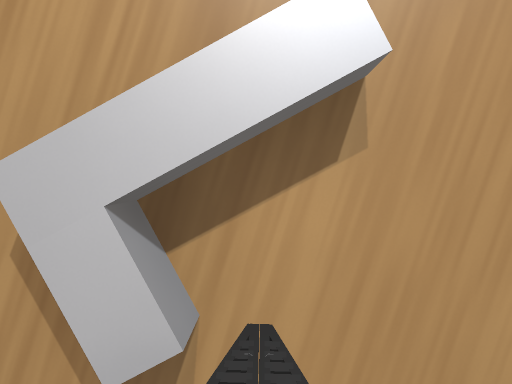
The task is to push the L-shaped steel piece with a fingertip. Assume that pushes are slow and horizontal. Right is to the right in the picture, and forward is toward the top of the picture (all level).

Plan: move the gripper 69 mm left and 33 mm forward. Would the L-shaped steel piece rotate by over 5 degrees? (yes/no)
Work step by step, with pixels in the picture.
The push goes from [259, 335] to [35, 230].
In the picture, it goes mostly left.
The center of mass is at [173, 166].
The push's line passes below the center of mass.
Pushing left, below the center of mass, turns it clockwise.
Answer: yes
